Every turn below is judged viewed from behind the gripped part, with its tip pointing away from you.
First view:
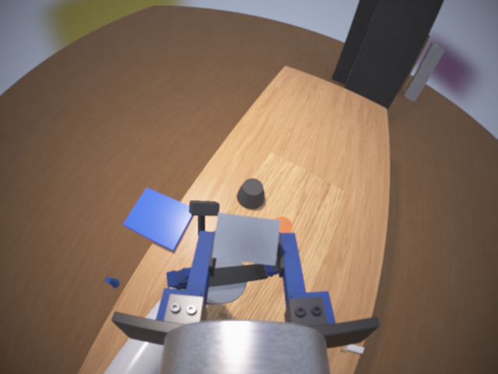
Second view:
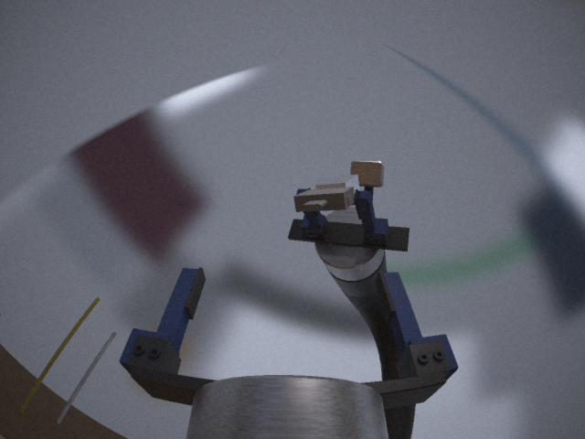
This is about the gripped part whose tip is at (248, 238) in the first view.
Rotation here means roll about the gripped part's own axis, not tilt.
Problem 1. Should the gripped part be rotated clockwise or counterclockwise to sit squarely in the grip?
counterclockwise
